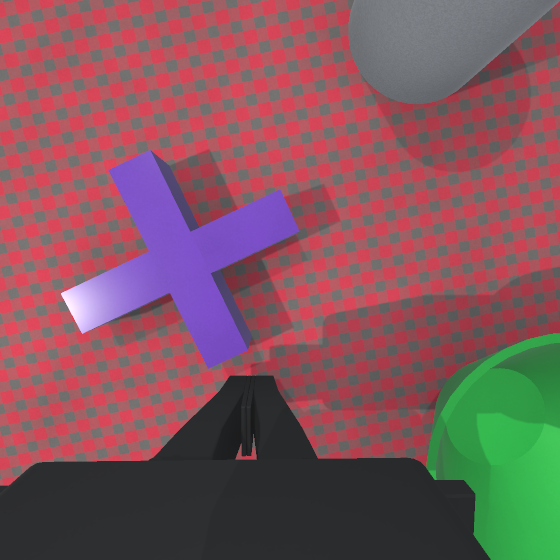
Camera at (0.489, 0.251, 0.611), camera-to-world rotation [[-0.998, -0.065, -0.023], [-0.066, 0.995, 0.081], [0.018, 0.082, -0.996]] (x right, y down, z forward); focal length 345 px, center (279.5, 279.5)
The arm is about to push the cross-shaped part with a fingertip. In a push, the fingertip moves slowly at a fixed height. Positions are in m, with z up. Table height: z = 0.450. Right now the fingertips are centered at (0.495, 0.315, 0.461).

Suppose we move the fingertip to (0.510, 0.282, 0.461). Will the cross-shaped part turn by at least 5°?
No
